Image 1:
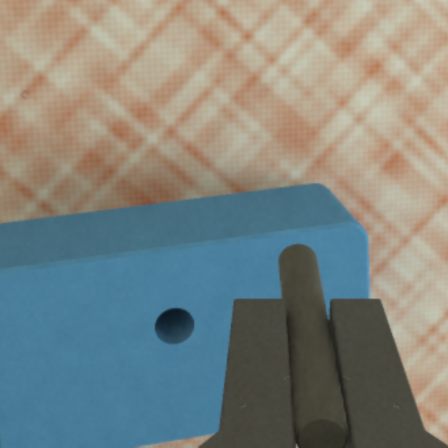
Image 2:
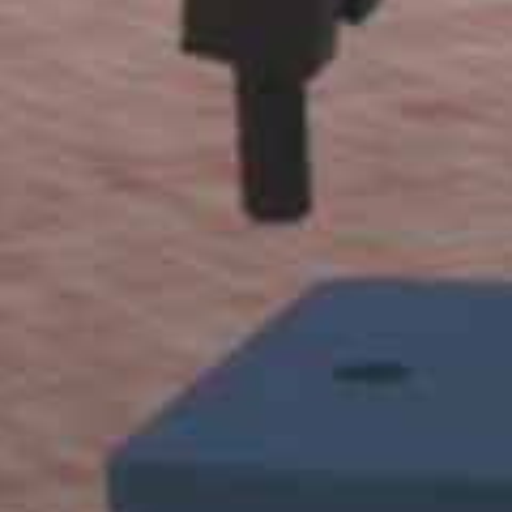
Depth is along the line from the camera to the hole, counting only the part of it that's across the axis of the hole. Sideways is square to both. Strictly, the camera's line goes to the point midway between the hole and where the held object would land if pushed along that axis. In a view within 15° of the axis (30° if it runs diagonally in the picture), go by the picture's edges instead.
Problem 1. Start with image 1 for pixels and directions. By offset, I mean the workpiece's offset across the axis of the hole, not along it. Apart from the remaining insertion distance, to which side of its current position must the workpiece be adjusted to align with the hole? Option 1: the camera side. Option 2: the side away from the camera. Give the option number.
2

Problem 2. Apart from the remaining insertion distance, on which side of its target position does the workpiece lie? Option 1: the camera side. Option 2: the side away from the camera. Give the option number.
1

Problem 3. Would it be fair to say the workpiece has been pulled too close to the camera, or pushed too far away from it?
pulled

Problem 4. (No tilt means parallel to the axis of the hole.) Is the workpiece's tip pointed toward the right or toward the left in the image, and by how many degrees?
Toward the right, 11.7°

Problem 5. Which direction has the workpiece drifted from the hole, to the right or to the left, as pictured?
It has drifted to the right.
